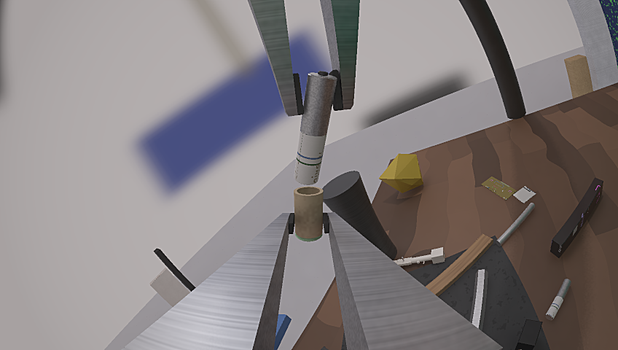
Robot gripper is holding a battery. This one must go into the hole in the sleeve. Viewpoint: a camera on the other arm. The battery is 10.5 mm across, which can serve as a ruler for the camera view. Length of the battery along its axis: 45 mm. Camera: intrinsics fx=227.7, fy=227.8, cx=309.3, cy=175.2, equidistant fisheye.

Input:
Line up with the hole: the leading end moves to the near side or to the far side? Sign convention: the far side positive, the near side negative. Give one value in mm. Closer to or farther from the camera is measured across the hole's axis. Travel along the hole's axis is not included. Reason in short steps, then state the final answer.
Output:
Leading end at (305, 178), hole at (308, 190)
Gap along the axis ≈ 12.7 mm
Pushed straight in, it lands at (306, 206)
Its miss has a component of 15.2 px to the near side
Scale that way ≈ 0.7 px/mm
Offset = 15.2 / 0.7 = 21.7 mm
Final answer: 21.7

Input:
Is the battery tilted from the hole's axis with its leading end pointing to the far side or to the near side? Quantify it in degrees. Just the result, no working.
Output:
Far side, 18 deg

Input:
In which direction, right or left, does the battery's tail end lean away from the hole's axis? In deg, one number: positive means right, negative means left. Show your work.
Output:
Leading end at (305, 178)
30 mm back along its center line: (316, 111)
If it were straight, that would be at (305, 108)
The difference has a component of 11.2 px right
At about 2.56 px/mm, that's 11.2 / 2.56 = 4.4 mm
Its tail end leans asin(4.4 / 30) = 8° that way, so its leading end points left
Final answer: 8
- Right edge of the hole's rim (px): (320, 190)
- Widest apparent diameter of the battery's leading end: 23 px
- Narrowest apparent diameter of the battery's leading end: 13 px
